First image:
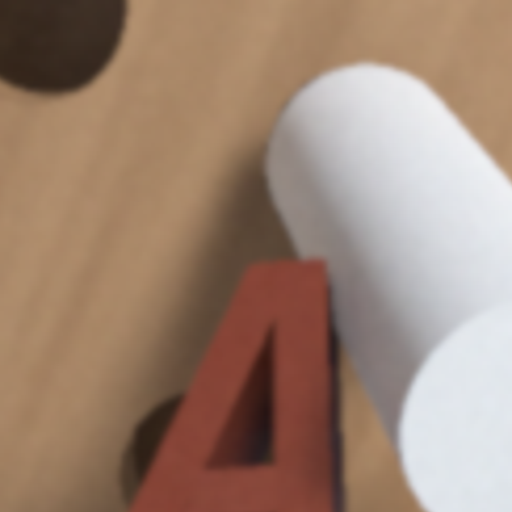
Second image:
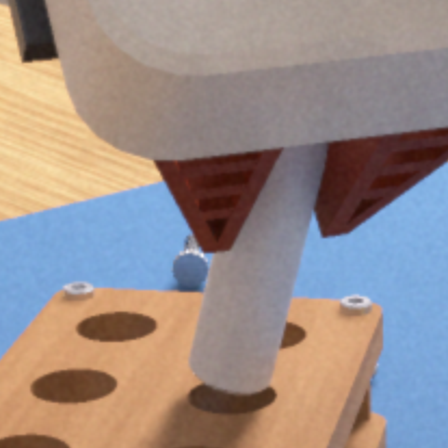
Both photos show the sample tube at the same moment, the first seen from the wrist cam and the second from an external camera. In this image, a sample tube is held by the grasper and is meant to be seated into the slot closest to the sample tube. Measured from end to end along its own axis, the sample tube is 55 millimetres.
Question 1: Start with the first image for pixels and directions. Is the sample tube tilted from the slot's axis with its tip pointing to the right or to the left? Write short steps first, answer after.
Tip at [360, 158]
30 mm back along its center line: [441, 282]
If it were straight, that would be at [345, 217]
The difference has a component of 95.2 px to the right
At about 14.45 px/mm, that's 95.2 / 14.45 = 6.6 mm
Its back end leans asin(6.6 / 30) = 13° that way, so its tip points to the left
=> Left
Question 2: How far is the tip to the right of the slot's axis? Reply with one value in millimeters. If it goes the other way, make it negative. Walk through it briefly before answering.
Tip at [360, 158], slot at [363, 167]
Gap along the axis ≈ 3.8 mm
Pushed straight in, it lands at [362, 152]
Its miss has a component of 1.2 px to the left
Scale that way ≈ 11.7 px/mm
Offset = 1.2 / 11.7 = 0.1 mm
=> -0.1
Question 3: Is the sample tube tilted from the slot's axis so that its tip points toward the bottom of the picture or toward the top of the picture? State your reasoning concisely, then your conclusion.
Tip at [360, 158]
30 mm back along its center line: [441, 282]
If it were straight, that would be at [345, 217]
The difference has a component of 68.0 px toward the bottom of the picture
At about 14.34 px/mm, that's 68.0 / 14.34 = 4.7 mm
Its back end leans asin(4.7 / 30) = 9° that way, so its tip points toward the top of the picture
=> Up
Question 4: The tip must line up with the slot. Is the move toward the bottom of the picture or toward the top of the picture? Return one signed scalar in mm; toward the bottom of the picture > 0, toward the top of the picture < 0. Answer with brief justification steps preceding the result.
Tip at [360, 158], slot at [363, 167]
Gap along the axis ≈ 3.8 mm
Pushed straight in, it lands at [362, 152]
Its miss has a component of 14.2 px toward the top of the picture
Scale that way ≈ 11.78 px/mm
Offset = 14.2 / 11.78 = 1.2 mm
=> 1.2
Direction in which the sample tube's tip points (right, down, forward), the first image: [-0.23, -0.44, 0.87]
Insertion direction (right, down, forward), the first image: [-0.01, -0.30, 0.95]
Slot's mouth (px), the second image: [231, 395]
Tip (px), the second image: [228, 374]
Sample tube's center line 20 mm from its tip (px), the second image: [251, 279]
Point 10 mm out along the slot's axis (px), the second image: [229, 345]
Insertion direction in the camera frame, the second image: [0.05, 0.99, 0.16]
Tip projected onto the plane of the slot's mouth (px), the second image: [229, 393]
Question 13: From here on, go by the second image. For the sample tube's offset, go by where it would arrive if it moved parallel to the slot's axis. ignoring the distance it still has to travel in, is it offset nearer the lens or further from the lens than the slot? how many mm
further from the lens, 1.2 mm
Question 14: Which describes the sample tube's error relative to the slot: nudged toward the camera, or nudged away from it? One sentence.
It's nudged away from the camera.
